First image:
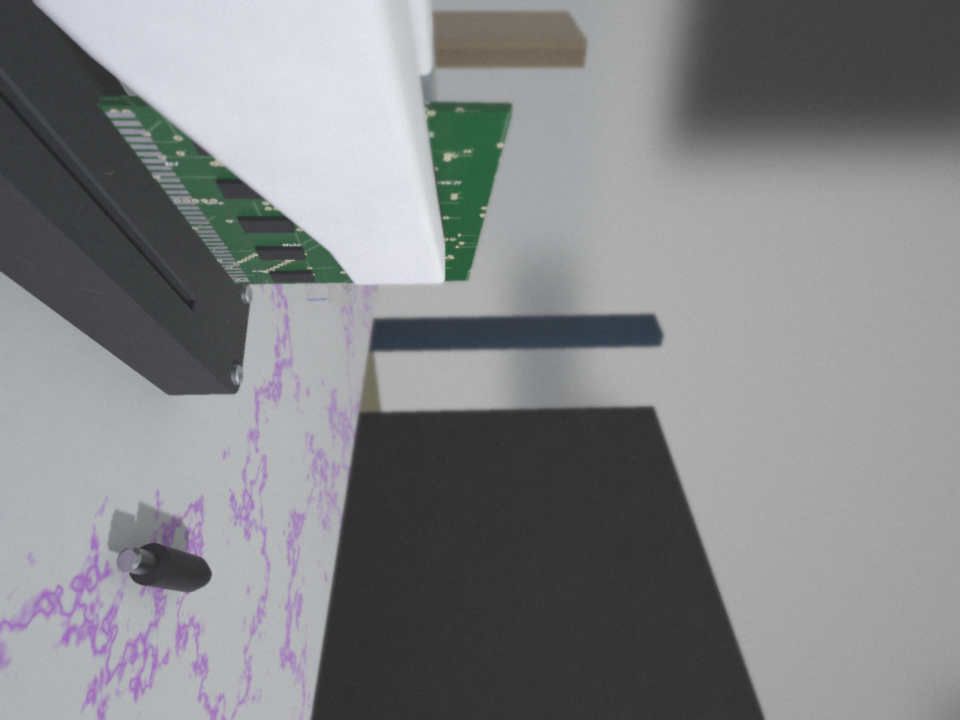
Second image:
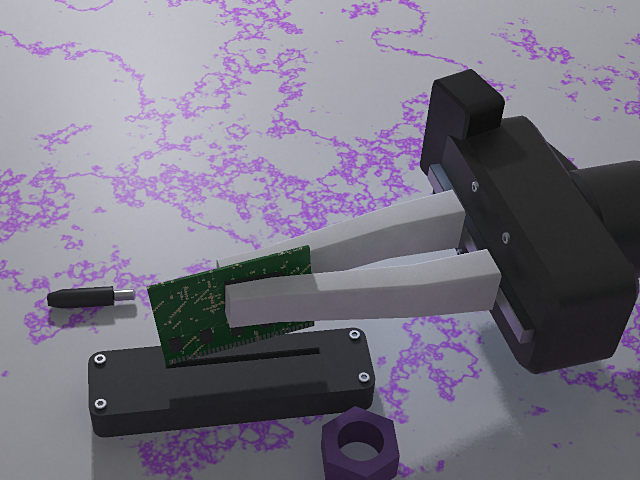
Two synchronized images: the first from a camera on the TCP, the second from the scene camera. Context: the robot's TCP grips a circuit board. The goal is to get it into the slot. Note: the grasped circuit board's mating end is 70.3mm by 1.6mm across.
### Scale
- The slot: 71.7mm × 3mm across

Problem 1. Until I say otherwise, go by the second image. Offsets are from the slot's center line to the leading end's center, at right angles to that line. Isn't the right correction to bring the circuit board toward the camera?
No

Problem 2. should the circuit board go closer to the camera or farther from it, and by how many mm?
farther from the camera, 1.1 mm

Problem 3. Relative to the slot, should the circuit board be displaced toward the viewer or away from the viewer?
Away from the viewer

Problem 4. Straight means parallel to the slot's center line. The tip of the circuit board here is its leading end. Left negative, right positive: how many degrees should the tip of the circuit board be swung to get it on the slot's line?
-4.2°

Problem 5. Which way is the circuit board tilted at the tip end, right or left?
Right

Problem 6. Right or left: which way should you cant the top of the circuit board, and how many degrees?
Right, 4.2 degrees

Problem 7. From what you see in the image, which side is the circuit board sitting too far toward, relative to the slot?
The left

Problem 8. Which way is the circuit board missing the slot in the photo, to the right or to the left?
It's missing it to the left.

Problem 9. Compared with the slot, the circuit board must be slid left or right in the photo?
Right

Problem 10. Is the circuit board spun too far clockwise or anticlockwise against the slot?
anticlockwise

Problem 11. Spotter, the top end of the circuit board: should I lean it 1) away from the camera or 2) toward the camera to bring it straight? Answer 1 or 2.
1

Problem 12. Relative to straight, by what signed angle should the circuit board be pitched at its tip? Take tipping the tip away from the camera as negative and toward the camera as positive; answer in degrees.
+2.9°

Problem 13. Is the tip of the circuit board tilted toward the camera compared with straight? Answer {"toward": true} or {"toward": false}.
{"toward": false}
